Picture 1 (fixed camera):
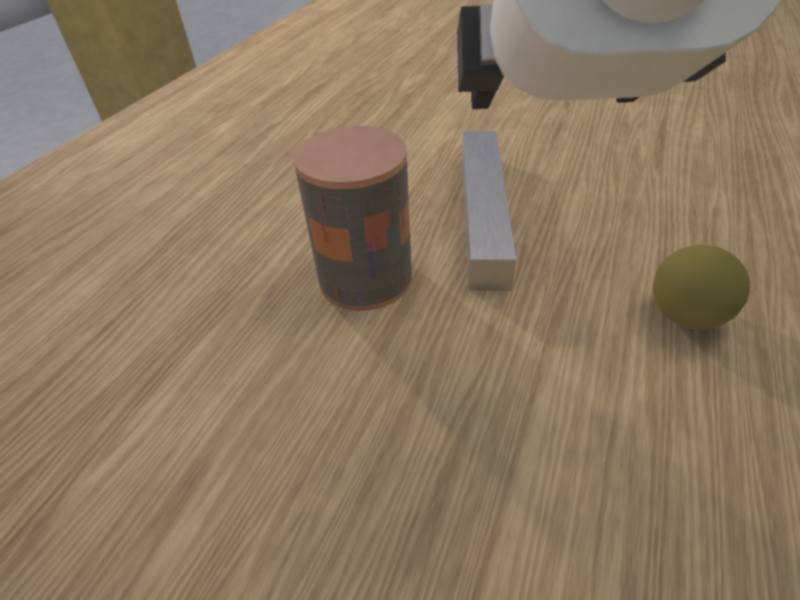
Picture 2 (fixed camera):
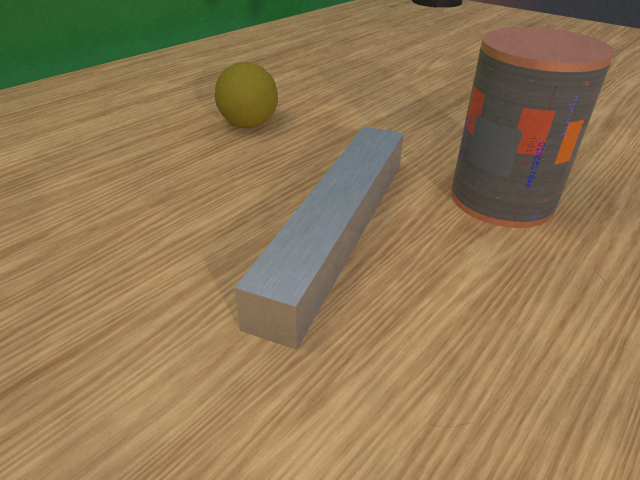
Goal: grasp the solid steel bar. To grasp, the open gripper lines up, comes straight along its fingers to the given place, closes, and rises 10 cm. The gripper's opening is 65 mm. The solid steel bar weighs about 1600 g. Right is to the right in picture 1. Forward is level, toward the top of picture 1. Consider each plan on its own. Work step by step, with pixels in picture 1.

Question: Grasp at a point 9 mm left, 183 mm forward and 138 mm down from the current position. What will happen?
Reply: Open fingertips: [446, 157] and [514, 154]
Their height above the table: 25 mm
Way in: clear.
The fingers overlap it by 19 mm from their tips.
Width at the pads: 33 mm
Once gripped, the pads press on it about 5° from head-on.
Weight: about 1600 g
Center of mass: [484, 200]
That's more twist than the pads can resist.
Answer: It swings in the fingers, since they grip too far from its center of mass.

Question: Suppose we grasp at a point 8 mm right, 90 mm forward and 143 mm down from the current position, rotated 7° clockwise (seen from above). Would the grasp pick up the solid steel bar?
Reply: Open fingertips: [473, 214] and [552, 217]
Their height above the table: 20 mm
Way in: a finger hits the solid steel bar at [468, 223].
Answer: No
